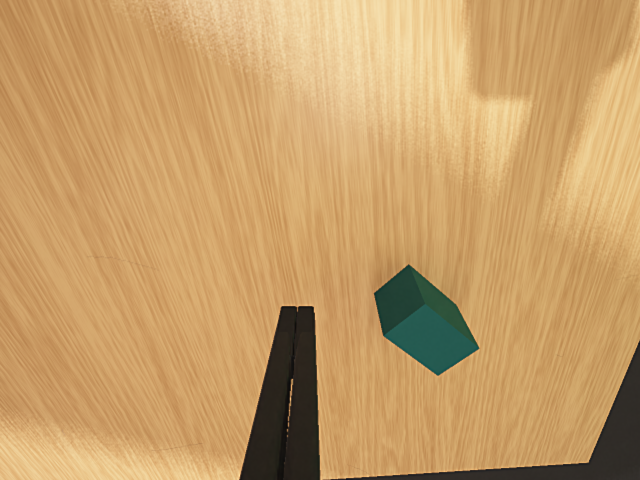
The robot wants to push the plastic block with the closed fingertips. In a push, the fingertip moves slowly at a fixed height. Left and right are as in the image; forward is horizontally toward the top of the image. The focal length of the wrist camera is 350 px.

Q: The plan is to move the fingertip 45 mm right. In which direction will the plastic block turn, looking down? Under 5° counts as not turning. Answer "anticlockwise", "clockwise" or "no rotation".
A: clockwise

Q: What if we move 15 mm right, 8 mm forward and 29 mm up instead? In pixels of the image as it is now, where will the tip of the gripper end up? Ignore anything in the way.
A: (334, 353)
